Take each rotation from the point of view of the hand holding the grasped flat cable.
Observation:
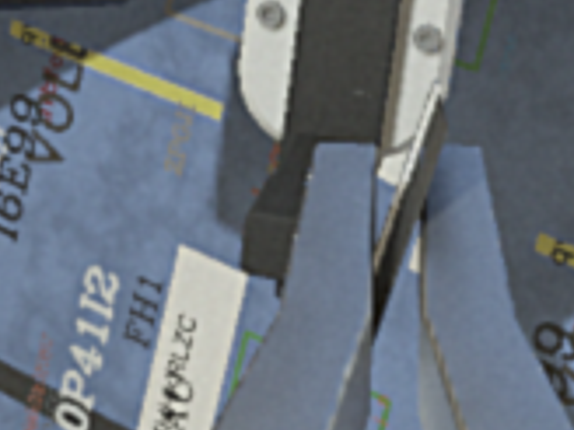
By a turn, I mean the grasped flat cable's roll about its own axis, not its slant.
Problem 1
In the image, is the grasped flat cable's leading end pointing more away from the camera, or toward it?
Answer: Away
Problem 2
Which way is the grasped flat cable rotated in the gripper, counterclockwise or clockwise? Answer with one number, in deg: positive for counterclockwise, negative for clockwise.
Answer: -18
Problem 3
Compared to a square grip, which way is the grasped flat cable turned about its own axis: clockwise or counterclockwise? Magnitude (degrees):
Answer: Clockwise, 18 deg
